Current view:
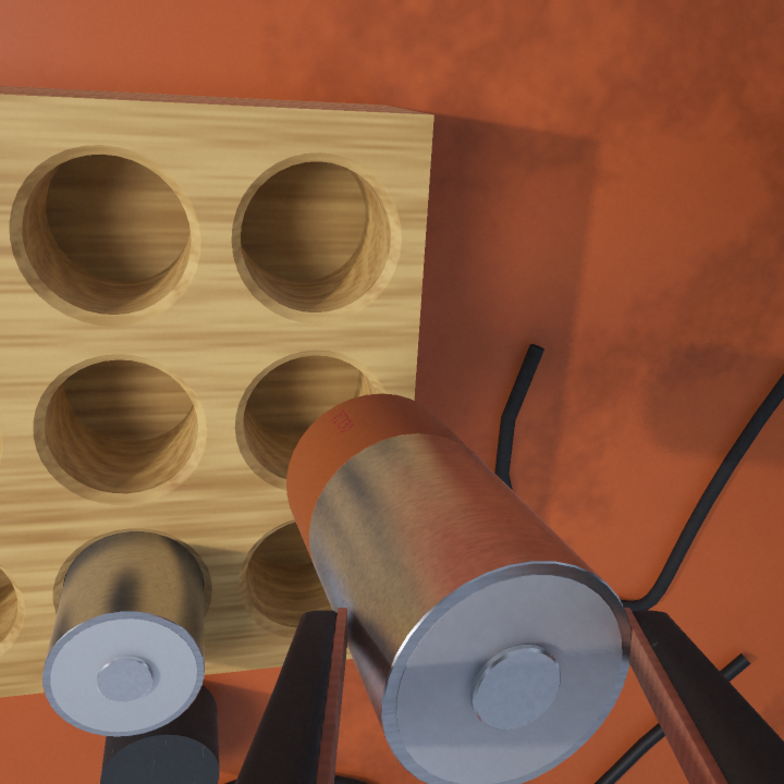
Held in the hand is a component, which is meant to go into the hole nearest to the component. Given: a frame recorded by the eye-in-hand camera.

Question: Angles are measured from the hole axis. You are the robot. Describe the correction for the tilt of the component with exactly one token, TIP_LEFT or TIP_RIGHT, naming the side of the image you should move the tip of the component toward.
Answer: TIP_RIGHT
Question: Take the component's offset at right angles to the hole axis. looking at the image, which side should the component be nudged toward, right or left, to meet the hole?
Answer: left
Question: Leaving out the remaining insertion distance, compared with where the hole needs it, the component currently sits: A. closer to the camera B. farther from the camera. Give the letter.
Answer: A
